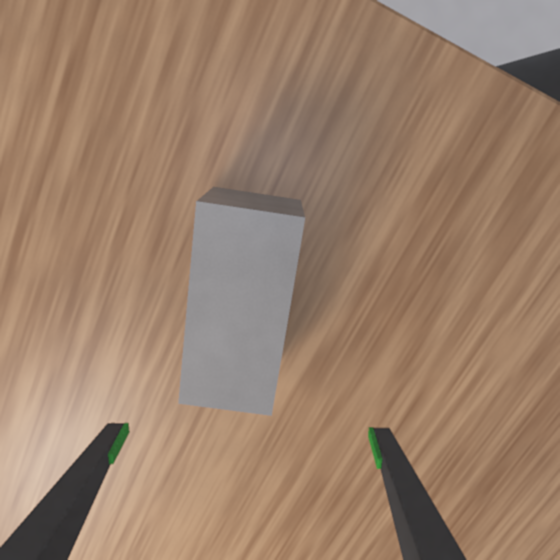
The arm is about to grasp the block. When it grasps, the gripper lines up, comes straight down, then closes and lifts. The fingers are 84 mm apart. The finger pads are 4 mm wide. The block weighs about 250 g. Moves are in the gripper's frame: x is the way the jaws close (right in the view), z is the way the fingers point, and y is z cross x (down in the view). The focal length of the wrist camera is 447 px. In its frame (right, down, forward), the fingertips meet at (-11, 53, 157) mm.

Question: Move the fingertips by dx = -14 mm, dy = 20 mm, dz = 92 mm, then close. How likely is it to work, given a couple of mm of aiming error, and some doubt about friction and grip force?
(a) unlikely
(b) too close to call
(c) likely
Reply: c
